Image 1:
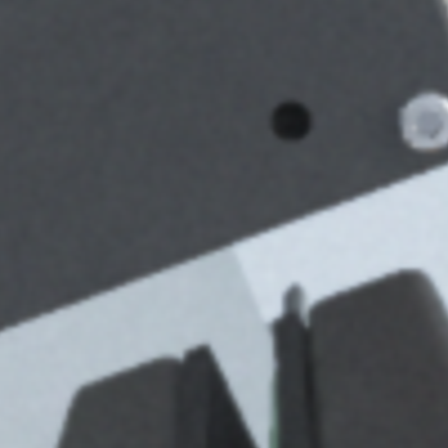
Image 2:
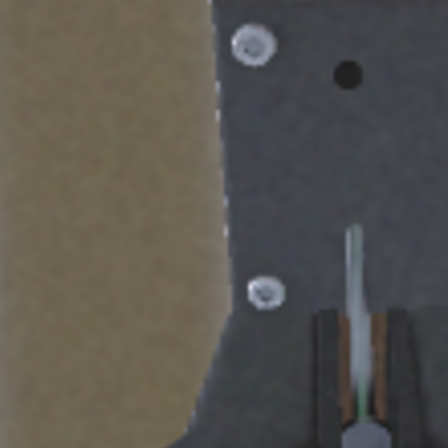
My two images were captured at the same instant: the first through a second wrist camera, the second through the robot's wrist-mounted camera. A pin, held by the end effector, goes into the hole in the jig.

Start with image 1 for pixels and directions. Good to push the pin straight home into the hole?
Yes. It's lined up and straight, so guide it straight in.
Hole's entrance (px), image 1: [291, 121]
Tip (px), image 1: [295, 283]
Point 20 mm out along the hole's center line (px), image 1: [291, 184]
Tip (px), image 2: [354, 222]
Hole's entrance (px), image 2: [348, 75]
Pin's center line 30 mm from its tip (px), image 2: [362, 384]
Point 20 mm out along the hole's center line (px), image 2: [351, 134]
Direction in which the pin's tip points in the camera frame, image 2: [-0.01, -0.56, 0.83]
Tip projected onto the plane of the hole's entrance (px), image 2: [347, 73]
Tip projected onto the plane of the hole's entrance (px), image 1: [294, 123]
